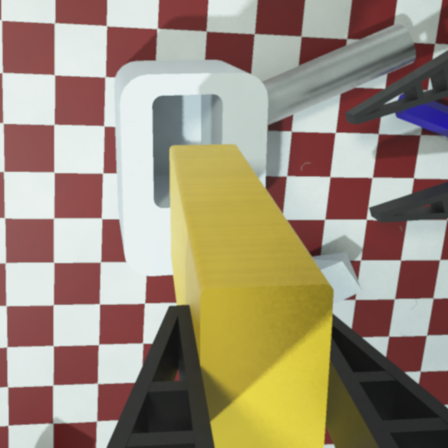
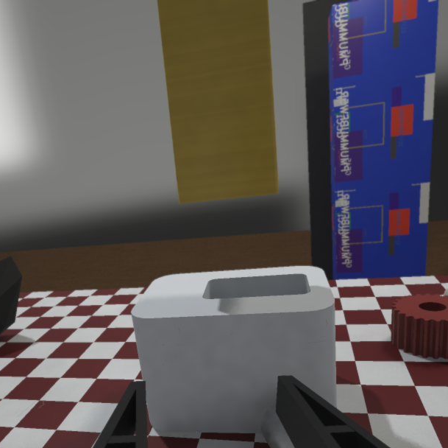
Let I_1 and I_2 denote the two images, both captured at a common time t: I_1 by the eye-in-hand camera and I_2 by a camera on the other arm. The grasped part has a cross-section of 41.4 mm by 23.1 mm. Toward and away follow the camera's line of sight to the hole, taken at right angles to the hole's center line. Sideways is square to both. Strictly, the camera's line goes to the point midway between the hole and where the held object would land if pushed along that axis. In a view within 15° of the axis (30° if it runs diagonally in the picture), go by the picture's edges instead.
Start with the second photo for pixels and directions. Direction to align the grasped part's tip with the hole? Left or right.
Right
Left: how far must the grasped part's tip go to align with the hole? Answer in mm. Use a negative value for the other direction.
-8.1
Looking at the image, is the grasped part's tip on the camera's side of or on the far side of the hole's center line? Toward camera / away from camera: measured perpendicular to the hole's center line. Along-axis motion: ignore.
Far side
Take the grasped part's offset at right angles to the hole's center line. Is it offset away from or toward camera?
Away
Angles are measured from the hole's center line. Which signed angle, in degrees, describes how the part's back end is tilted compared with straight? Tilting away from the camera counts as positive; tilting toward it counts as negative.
+5°
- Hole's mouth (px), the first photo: (187, 152)
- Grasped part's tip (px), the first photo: (203, 203)
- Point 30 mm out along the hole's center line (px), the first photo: (200, 171)
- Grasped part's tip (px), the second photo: (229, 197)
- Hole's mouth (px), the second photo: (255, 285)
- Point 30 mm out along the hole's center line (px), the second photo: (250, 221)
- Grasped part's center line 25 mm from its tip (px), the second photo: (224, 137)
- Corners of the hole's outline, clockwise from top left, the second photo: (208, 279), (306, 273), (311, 293), (201, 299)
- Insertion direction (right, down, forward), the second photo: [0.13, 0.94, 0.31]
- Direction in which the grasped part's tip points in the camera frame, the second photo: [0.11, 0.97, 0.24]
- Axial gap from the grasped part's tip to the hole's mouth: 41.2 mm
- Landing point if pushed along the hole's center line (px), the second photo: (237, 286)
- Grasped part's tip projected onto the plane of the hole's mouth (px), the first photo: (185, 171)
